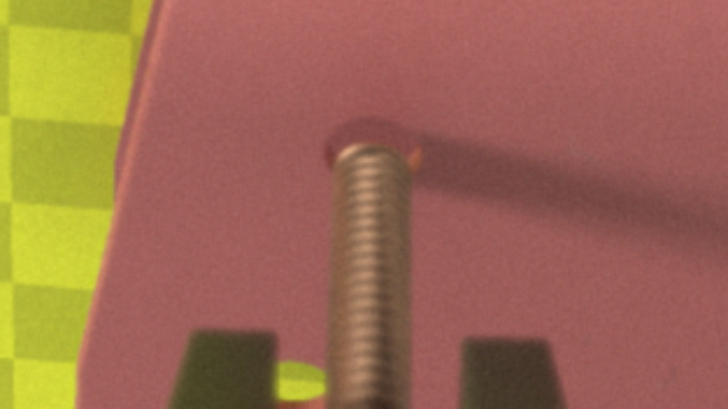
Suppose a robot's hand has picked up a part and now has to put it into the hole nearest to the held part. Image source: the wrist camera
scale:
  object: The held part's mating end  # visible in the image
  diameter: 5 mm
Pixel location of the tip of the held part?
(372, 166)
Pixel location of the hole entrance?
(372, 153)
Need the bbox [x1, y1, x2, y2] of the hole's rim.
[324, 117, 421, 189]
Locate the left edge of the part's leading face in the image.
(334, 165)
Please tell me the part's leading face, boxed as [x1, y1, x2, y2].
[334, 139, 410, 192]
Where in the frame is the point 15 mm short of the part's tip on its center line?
(368, 360)
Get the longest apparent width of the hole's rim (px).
98 px
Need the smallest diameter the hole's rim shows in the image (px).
72 px
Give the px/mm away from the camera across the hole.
11.6
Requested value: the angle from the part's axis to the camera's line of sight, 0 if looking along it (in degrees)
46°
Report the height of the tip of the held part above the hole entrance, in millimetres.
1.5 mm
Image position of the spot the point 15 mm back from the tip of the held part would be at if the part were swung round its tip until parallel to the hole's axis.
(368, 352)
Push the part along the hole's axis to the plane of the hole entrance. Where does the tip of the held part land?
(373, 150)
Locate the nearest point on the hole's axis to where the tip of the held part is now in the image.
(372, 169)
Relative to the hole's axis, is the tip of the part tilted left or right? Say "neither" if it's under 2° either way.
neither
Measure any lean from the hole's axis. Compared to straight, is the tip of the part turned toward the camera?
Yes
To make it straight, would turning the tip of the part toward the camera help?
No
